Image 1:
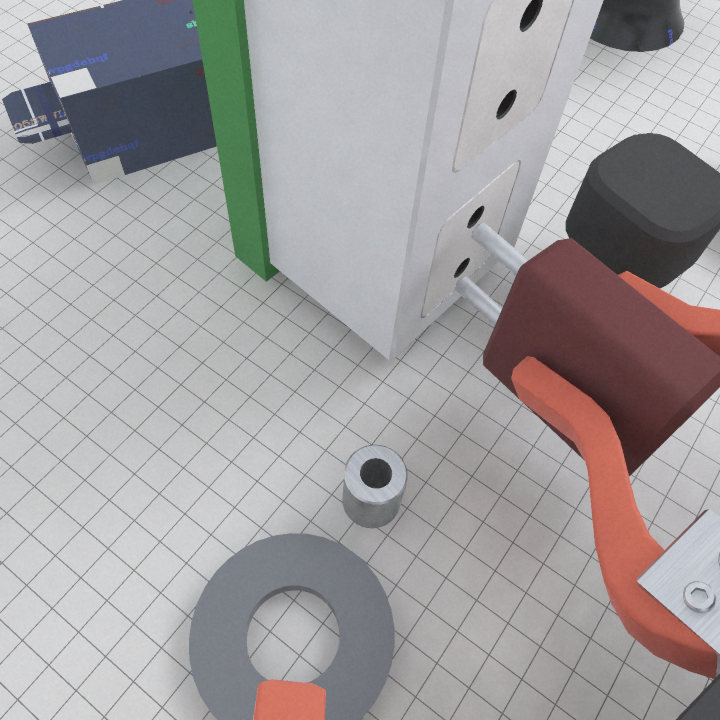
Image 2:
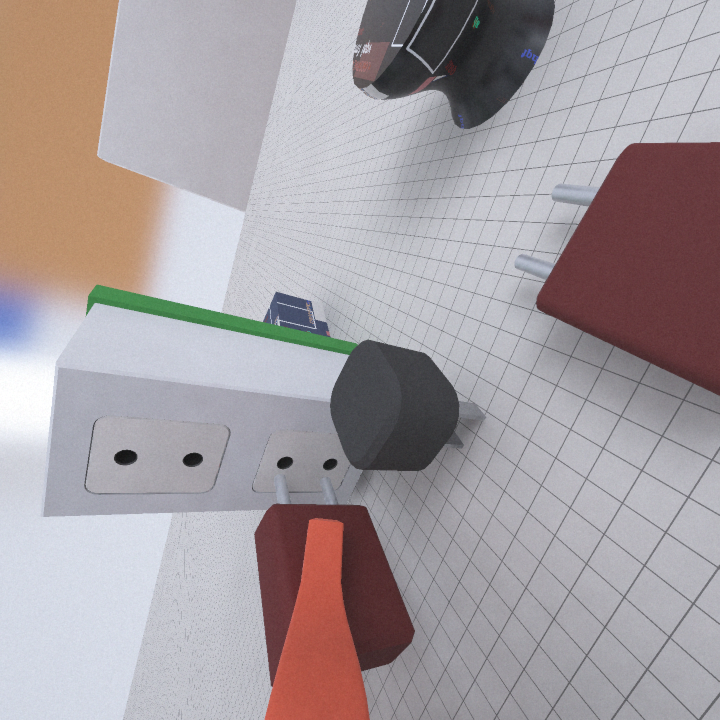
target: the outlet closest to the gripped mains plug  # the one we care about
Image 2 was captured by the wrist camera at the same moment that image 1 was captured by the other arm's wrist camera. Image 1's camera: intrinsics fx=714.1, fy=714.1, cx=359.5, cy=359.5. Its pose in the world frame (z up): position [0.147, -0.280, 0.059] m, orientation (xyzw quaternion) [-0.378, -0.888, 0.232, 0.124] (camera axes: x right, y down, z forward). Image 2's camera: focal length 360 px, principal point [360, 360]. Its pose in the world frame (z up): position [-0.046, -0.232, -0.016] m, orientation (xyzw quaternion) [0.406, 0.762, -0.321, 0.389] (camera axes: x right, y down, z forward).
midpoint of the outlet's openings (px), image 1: [468, 243]
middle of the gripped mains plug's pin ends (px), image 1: [467, 257]
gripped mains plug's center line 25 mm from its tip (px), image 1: [546, 325]
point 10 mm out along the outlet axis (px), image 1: [501, 267]
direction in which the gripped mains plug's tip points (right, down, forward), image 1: [-0.65, -0.67, 0.36]
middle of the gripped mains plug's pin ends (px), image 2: [302, 478]
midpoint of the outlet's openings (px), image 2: [308, 463]
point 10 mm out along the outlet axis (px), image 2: [315, 482]
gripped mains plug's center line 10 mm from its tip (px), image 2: [308, 500]
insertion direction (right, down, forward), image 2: [-0.37, -0.46, 0.81]
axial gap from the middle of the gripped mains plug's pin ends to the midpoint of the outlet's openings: 3 mm
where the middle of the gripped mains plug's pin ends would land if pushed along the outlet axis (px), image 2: [300, 472]
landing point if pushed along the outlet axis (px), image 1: [457, 249]
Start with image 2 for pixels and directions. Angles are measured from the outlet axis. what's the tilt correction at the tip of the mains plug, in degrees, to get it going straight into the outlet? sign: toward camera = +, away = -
-5°
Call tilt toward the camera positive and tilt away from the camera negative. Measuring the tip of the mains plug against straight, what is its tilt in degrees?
+5°
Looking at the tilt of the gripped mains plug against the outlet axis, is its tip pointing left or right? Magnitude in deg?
3° right
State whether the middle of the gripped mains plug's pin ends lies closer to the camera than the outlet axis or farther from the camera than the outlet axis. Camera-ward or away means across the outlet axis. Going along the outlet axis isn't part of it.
farther
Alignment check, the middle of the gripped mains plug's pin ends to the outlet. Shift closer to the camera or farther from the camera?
closer
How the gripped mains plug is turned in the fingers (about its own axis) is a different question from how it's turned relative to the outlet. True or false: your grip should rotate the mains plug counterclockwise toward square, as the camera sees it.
True
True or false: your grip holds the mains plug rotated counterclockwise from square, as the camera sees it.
False
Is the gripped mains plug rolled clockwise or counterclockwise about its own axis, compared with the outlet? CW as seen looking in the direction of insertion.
clockwise
